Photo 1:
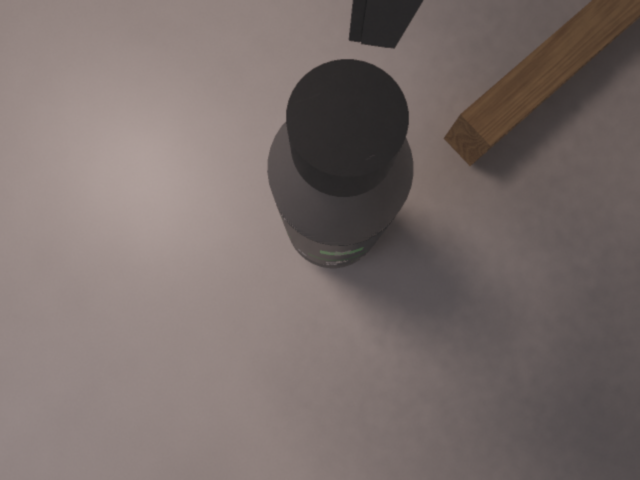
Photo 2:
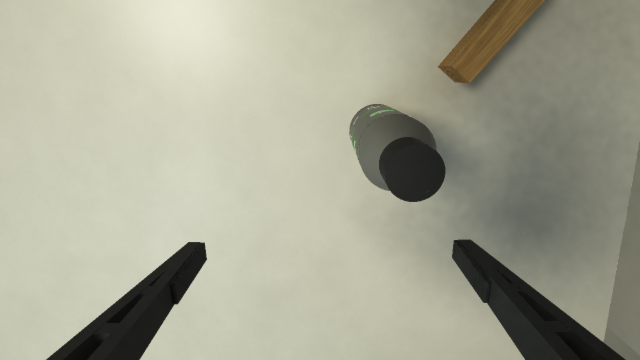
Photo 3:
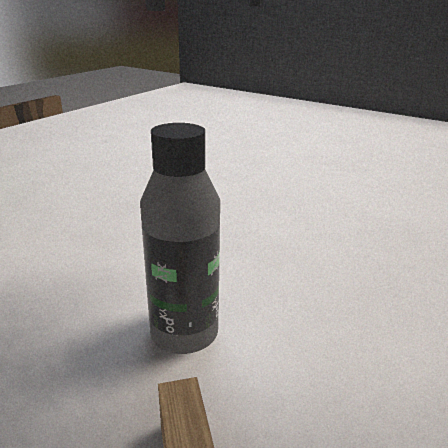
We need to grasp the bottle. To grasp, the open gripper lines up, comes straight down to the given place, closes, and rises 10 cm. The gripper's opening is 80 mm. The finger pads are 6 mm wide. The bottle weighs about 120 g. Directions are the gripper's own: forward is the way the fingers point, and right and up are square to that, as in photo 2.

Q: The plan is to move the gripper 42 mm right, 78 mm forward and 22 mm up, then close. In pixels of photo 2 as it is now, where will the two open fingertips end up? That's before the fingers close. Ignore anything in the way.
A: [331, 139] and [485, 137]

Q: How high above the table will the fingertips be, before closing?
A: 110 mm

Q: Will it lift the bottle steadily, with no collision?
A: No

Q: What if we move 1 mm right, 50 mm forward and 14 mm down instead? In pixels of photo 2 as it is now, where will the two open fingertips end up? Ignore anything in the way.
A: [246, 225] and [414, 224]

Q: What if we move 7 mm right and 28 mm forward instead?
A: [247, 217] and [446, 215]

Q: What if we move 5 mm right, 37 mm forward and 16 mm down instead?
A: [249, 242] and [431, 240]

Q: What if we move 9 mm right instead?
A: [235, 250] and [482, 248]
